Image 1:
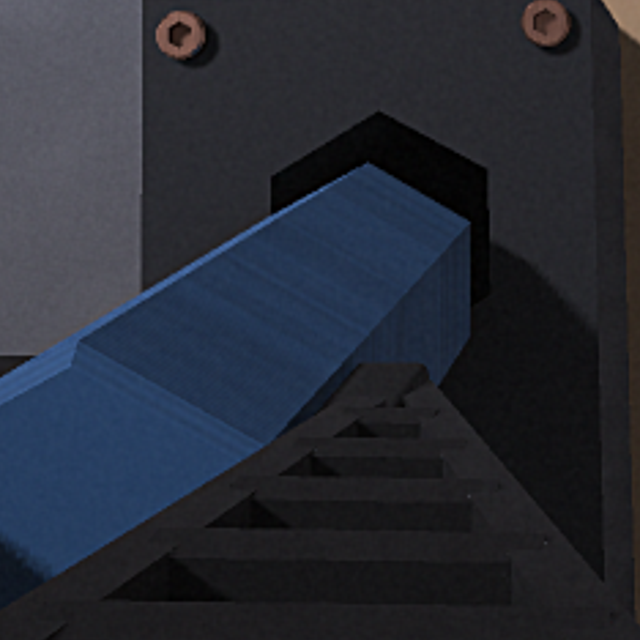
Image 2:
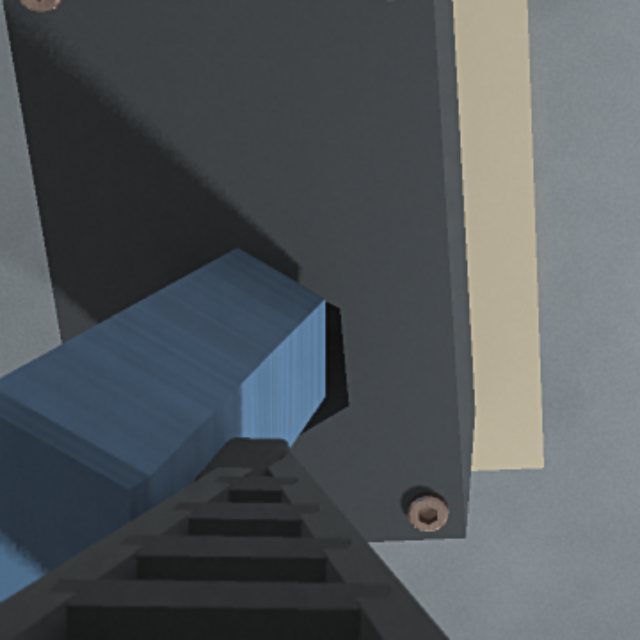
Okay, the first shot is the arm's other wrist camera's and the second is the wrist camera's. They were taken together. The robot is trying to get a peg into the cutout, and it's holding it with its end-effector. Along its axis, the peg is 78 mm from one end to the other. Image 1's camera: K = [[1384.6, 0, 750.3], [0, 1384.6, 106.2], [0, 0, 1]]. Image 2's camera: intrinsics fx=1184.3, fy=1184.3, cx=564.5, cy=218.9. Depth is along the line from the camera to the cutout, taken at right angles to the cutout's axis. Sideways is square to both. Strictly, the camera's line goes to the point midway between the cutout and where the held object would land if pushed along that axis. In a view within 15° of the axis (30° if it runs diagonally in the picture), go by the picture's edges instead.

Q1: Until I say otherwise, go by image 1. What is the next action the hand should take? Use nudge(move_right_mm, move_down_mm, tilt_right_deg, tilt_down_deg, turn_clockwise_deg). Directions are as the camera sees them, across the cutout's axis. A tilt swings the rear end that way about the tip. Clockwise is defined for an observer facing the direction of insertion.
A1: nudge(-0.2, -4.7, -1, -11, -3)
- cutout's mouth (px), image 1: x=380, y=235
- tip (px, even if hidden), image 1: x=371, y=275
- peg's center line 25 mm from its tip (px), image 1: x=311, y=331
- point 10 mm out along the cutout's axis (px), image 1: x=358, y=236
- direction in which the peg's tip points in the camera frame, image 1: [-0.02, -0.12, 0.99]
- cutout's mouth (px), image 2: x=251, y=361
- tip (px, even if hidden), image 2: x=240, y=344
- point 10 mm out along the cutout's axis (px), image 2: x=236, y=392
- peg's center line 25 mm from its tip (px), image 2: x=188, y=389
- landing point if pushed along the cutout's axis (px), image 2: x=247, y=331
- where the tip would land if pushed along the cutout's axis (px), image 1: x=381, y=273
